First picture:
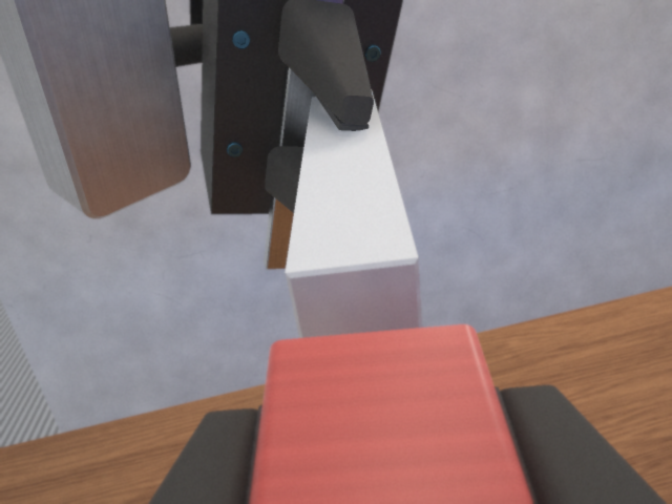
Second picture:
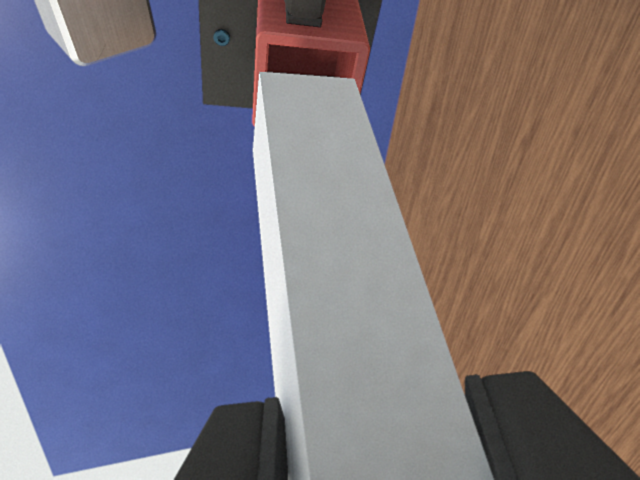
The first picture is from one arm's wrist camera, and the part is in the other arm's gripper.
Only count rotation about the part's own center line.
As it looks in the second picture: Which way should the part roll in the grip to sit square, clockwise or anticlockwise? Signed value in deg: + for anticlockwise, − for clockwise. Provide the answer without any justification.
17
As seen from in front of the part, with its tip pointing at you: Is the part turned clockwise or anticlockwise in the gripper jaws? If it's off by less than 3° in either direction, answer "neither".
Anticlockwise
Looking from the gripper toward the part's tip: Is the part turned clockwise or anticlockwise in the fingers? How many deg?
Clockwise, 17°
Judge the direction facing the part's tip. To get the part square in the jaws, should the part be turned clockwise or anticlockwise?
Clockwise
